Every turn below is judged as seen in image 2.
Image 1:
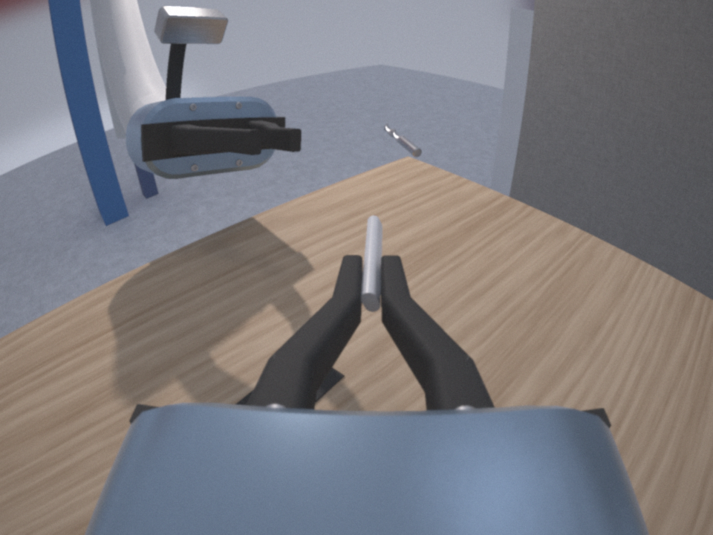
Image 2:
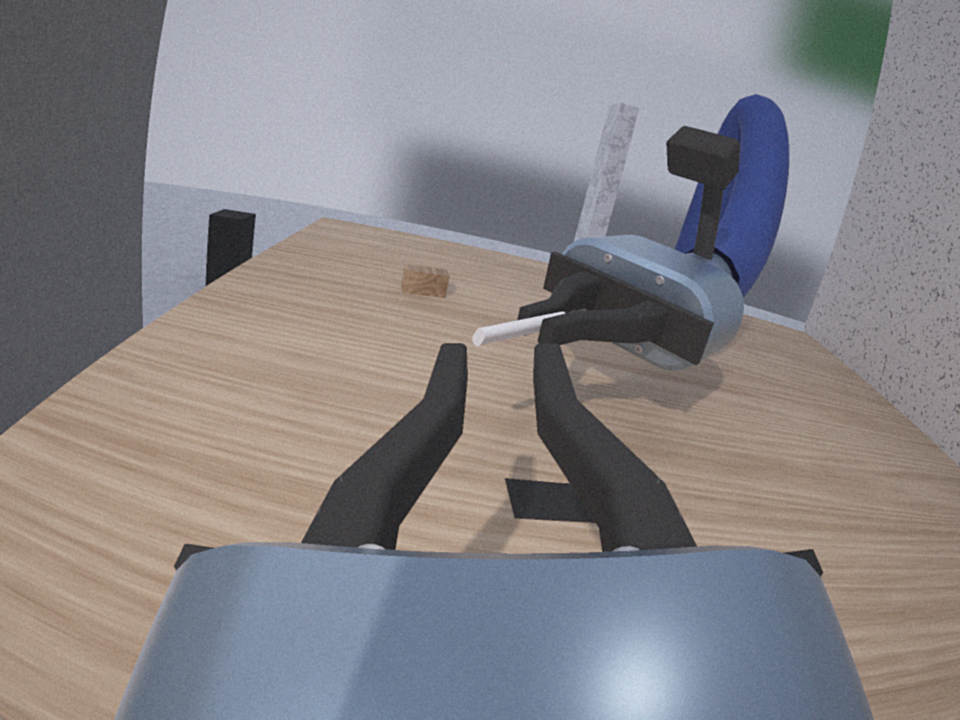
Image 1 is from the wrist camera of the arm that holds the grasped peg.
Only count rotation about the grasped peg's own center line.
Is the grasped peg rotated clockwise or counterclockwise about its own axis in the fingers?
clockwise
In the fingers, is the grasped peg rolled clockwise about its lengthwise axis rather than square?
yes
